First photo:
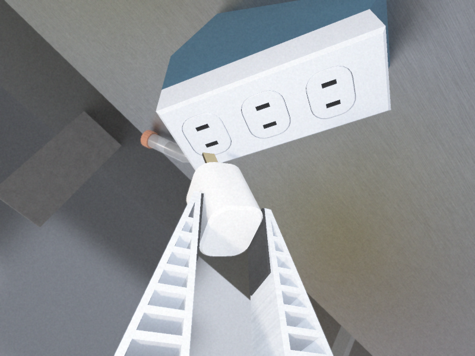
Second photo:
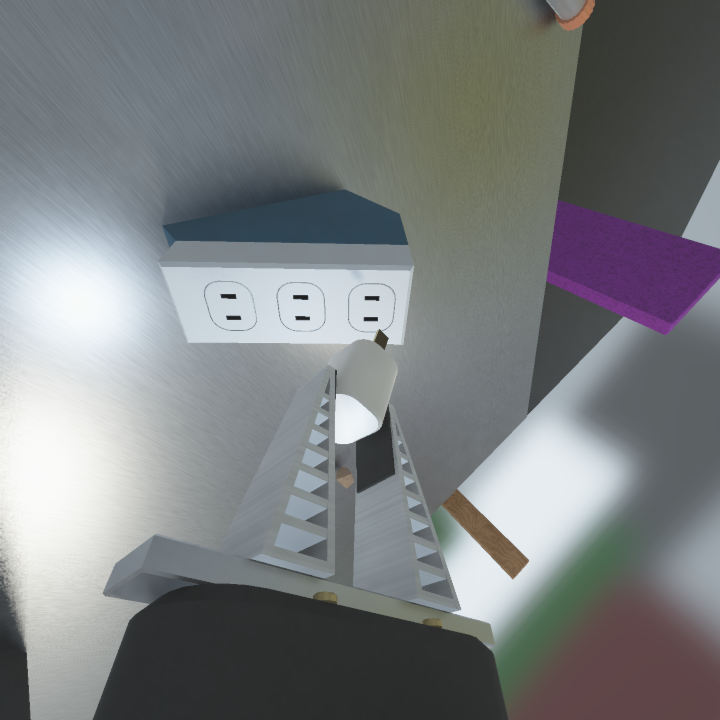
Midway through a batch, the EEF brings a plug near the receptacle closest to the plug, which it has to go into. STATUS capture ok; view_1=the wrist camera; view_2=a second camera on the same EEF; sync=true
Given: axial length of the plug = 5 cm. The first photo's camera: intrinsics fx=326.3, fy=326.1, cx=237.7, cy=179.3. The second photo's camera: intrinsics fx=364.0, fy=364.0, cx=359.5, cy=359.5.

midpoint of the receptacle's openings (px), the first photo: (207, 136)
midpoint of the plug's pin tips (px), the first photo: (204, 164)
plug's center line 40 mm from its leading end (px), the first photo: (225, 217)
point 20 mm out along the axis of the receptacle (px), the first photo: (205, 159)
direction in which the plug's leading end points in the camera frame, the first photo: [-0.30, -0.60, 0.74]
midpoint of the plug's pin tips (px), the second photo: (373, 340)
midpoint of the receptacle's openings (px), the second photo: (371, 309)
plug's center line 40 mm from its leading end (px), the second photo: (348, 401)
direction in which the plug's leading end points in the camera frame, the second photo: [0.26, -0.62, 0.74]
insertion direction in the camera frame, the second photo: [-0.02, -0.66, 0.75]
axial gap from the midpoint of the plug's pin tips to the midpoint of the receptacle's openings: 24.9 mm
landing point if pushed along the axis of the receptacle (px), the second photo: (371, 310)
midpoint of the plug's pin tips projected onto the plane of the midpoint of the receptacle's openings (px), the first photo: (206, 135)
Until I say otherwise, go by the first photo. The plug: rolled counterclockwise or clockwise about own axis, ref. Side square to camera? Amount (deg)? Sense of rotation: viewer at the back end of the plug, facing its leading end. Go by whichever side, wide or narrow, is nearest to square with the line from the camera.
clockwise, 33°
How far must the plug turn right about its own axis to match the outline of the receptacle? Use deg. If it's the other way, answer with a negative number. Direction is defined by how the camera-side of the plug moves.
-42
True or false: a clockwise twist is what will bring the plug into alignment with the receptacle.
False
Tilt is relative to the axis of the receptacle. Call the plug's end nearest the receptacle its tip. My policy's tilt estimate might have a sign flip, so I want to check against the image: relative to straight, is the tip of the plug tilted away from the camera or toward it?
The tip is tilted away from the camera.
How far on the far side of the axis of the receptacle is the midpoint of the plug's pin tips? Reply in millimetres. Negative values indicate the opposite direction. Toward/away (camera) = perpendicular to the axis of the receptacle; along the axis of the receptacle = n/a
-0.7
